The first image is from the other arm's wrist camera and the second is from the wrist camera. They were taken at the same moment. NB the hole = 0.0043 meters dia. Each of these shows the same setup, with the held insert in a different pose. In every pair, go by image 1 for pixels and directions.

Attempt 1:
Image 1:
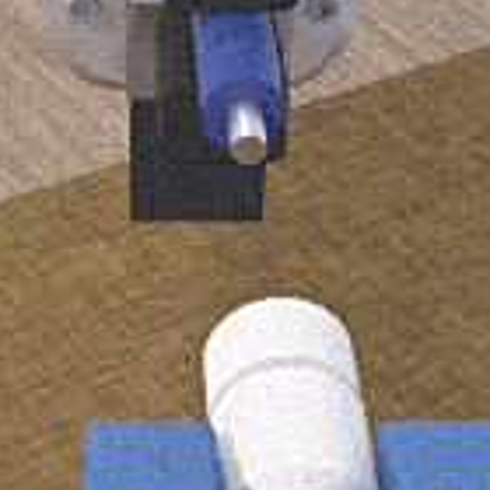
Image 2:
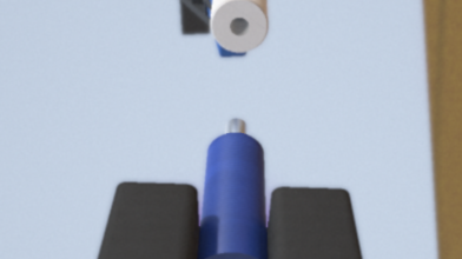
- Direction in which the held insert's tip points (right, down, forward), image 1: [0.00, 0.63, -0.78]

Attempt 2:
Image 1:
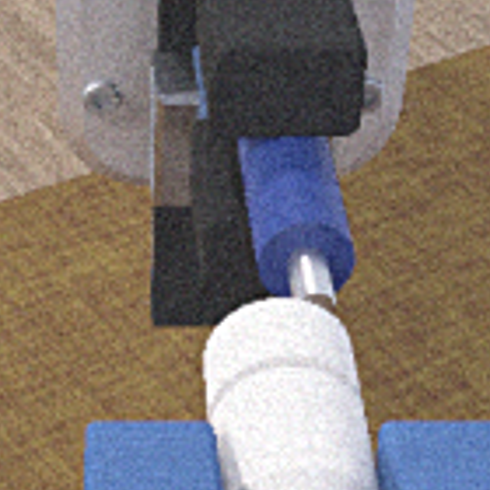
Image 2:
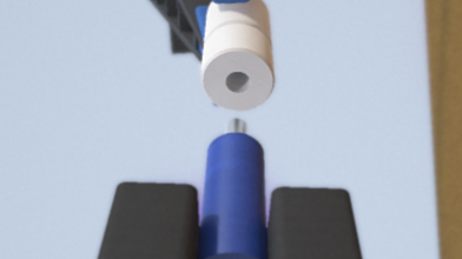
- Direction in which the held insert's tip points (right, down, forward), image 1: [0.02, 0.63, -0.77]

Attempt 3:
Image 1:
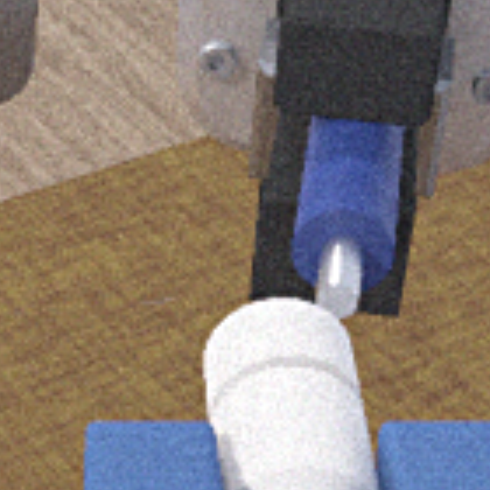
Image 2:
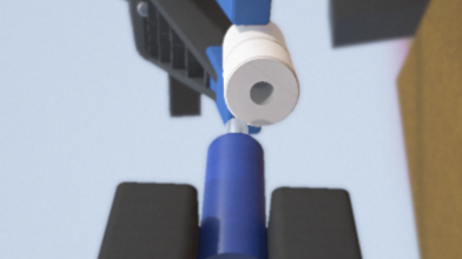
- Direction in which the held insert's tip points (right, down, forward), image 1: [-0.17, 0.64, -0.75]

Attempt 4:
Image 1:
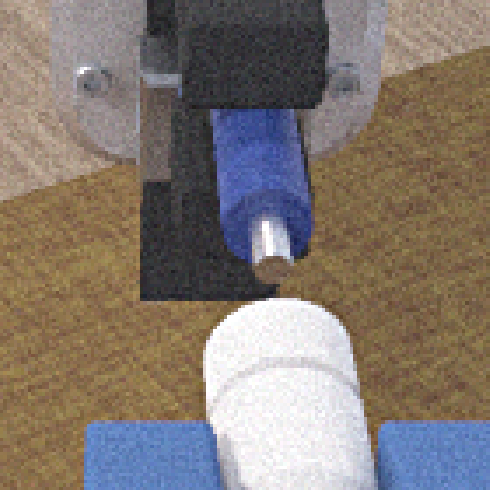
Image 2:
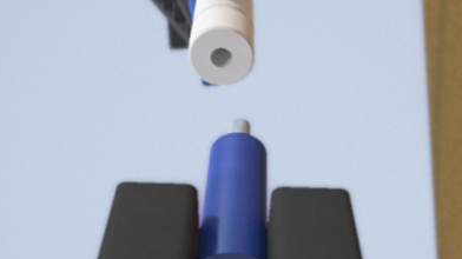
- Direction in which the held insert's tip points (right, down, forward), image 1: [0.00, 0.64, -0.77]

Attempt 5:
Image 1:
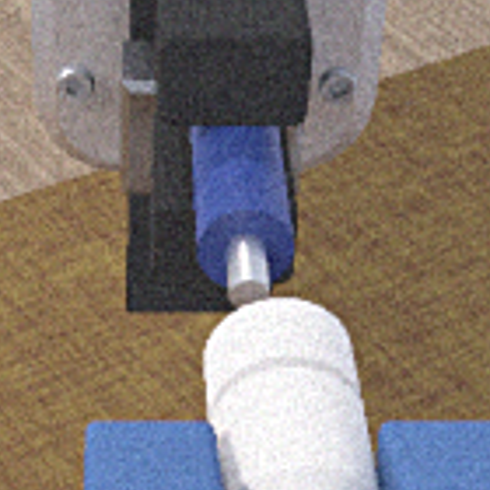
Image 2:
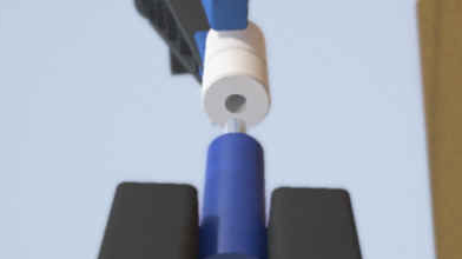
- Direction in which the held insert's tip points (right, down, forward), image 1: [-0.01, 0.64, -0.77]
